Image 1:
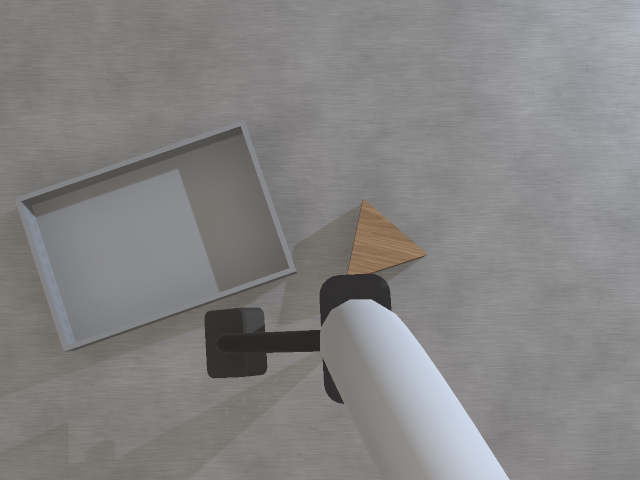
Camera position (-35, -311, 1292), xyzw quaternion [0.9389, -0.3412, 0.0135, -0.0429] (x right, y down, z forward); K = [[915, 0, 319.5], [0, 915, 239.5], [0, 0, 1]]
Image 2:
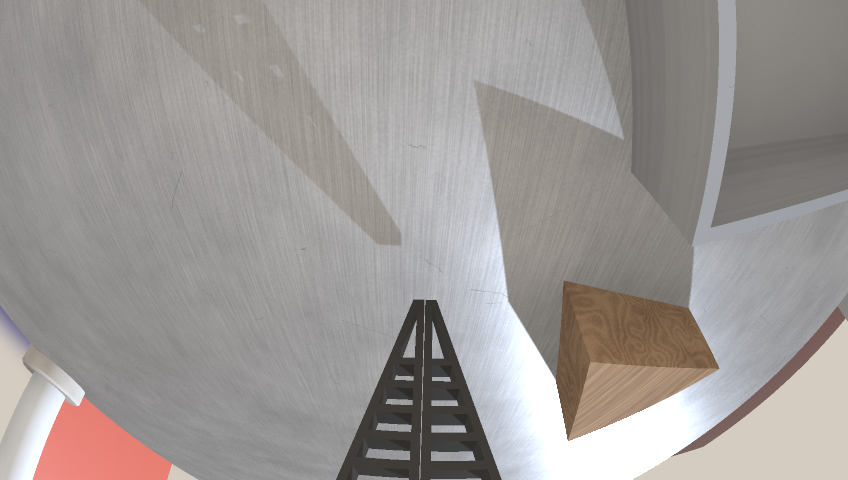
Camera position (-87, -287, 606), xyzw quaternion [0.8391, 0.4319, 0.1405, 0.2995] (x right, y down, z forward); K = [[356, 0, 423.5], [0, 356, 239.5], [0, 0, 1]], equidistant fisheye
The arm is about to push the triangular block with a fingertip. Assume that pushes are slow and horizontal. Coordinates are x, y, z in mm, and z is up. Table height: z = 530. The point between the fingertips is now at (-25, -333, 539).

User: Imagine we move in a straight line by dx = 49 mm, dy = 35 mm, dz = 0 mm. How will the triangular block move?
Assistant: It slides, and turns clockwise by about 20° (seen from above).
